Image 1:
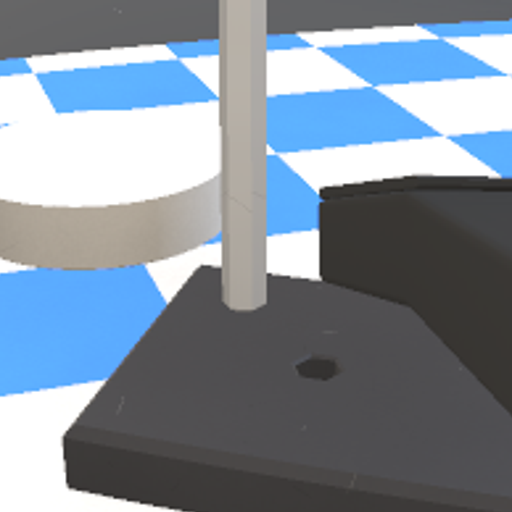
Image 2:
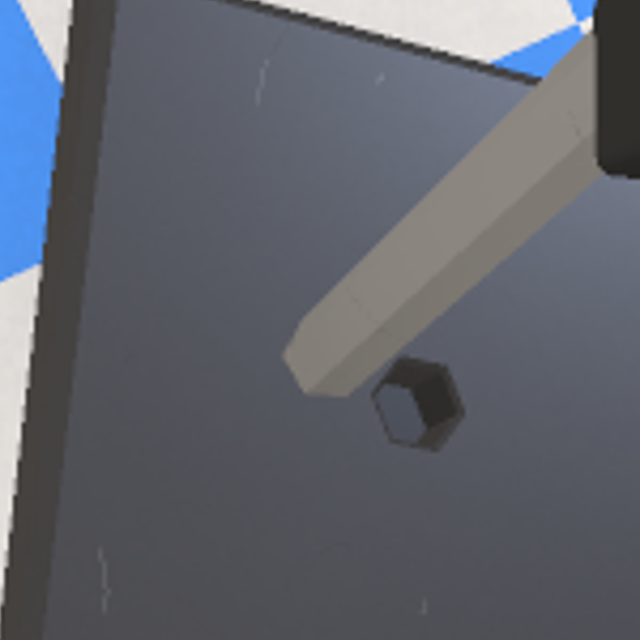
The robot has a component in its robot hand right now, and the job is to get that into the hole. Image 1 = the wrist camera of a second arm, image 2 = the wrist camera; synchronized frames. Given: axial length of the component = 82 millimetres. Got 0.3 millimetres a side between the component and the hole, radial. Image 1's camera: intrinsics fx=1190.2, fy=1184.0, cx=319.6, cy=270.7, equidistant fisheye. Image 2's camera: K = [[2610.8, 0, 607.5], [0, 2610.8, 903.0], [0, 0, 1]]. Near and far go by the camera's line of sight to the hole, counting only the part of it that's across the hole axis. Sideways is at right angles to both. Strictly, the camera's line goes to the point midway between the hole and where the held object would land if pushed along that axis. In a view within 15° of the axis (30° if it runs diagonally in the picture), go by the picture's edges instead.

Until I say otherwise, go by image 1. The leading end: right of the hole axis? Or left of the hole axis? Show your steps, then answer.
Leading end at [244, 304], hole at [318, 366]
Gap along the axis ≈ 8.4 mm
Pushed straight in, it lands at [244, 357]
Its miss has a component of 73.6 px left
Scale that way ≈ 7.2 px/mm
Offset = 73.6 / 7.2 = 10.2 mm
Answer: left

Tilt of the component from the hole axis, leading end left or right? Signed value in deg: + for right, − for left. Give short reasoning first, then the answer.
Leading end at [244, 304]
30 mm back along its center line: [242, 89]
If it were straight, that would be at [244, 94]
The difference has a component of 2.8 px left
At about 7.85 px/mm, that's 2.8 / 7.85 = 0.4 mm
Its back end leans asin(0.4 / 30) = 1° that way, so its leading end points right
Answer: 1

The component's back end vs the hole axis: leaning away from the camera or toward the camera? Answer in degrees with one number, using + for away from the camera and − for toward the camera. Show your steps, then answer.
If it were straight, the component would be seen about 63° from end-on
It's seen about 67° from end-on
Its back end leans 67 - 63 = 4° away from the camera, so its leading end points toward the camera
Answer: 4

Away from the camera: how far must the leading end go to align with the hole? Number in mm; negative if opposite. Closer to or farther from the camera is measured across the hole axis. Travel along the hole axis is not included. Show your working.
Image 1: leading end at [244, 304], hole at [318, 366]
Image 2: leading end at [322, 360], hole at [418, 404]
Let g be the gap along the axis, d the offset away from image 1's camera, and s the offset to the right in image 1
s ≈ -10.2 mm
In image 1 it looks 8.2 mm out along the axis: 0.86 g + 0.51 d + 0.02 s = 8.2
In image 2 it looks -5.8 mm across the axis (down is positive): -0.93 d + 0.36 s = -5.8
Solving: g = 8.4 mm, d = 2.3 mm
Answer: -2.3
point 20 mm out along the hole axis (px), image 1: [322, 234]
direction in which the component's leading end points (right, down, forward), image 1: [-0.01, 0.93, 0.37]
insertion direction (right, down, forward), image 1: [-0.03, 0.90, 0.44]
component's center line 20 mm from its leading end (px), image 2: [414, 274]
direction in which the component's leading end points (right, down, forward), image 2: [-0.39, 0.08, 0.92]
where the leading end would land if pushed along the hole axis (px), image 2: [286, 383]
